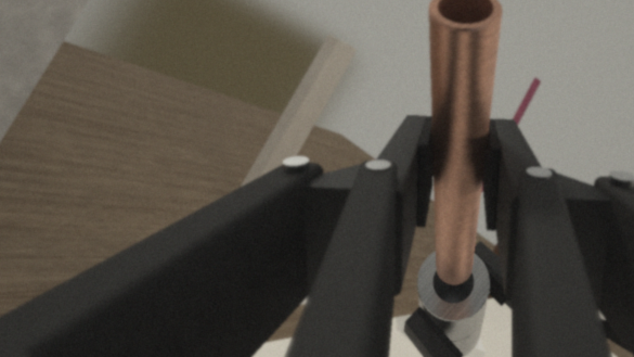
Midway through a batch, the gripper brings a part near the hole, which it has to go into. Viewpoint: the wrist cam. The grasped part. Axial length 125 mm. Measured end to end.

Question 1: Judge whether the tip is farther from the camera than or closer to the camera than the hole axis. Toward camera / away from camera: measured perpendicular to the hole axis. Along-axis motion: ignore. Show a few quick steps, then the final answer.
Tip at x=454, y=265, hole at x=453, y=281
Gap along the axis ≈ 11.2 mm
Pushed straight in, it lands at x=453, y=276
Its miss has a component of 4.7 px farther from the camera
Scale that way ≈ 2.45 px/mm
Offset = 4.7 / 2.45 = 1.9 mm
Answer: Farther
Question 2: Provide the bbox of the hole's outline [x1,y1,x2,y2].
[433, 260, 474, 303]
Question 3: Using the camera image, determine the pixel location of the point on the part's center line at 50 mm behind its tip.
x=457, y=202
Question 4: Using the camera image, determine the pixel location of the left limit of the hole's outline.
x=432, y=280
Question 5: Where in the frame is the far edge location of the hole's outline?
x=454, y=260
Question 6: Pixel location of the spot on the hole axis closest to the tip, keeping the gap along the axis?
x=453, y=270
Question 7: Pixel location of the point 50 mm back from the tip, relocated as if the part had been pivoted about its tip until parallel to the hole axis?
x=457, y=202
